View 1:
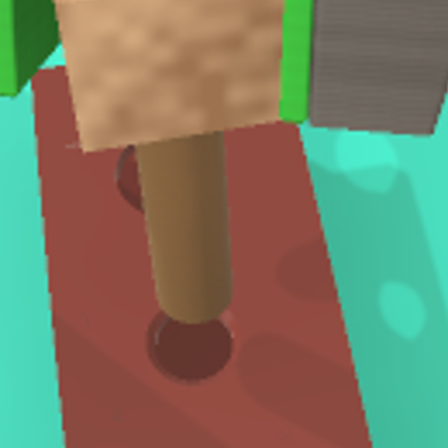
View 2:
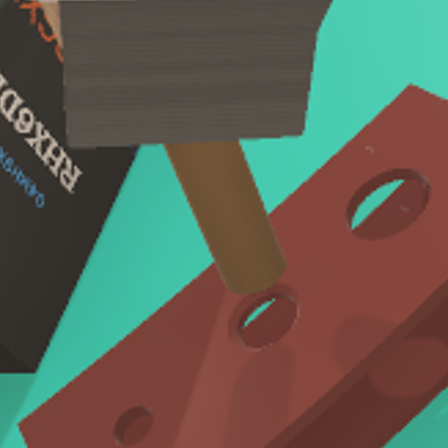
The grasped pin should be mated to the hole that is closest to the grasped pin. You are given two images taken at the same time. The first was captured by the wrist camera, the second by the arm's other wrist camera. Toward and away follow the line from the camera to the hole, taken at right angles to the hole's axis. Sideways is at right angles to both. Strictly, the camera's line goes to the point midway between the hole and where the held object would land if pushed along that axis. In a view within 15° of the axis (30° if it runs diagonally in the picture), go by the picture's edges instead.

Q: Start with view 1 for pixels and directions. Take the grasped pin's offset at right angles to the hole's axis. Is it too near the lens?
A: No

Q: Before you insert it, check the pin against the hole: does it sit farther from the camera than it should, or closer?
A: Farther

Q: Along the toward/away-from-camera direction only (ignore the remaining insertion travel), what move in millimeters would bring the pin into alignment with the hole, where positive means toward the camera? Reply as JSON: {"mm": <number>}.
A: {"mm": 2.4}

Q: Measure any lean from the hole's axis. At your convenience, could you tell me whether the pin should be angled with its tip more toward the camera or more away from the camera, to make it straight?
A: Away

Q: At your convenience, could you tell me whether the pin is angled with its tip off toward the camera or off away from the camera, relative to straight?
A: Toward

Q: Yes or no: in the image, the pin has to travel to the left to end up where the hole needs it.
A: Yes
